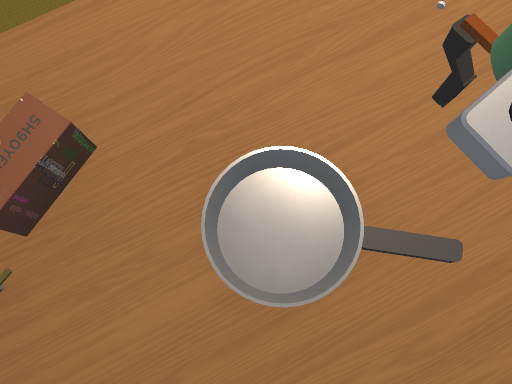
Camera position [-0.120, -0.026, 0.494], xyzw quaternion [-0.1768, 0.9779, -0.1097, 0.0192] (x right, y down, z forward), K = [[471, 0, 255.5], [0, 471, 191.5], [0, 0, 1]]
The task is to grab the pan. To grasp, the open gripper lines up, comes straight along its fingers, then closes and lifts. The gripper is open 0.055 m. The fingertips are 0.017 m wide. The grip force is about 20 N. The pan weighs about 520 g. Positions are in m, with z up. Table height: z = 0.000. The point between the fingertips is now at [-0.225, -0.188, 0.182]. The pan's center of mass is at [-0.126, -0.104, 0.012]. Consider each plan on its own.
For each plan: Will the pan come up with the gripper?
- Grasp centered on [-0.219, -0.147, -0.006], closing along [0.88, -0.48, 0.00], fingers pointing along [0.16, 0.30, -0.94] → No
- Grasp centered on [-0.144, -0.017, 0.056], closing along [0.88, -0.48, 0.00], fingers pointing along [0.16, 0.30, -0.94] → No
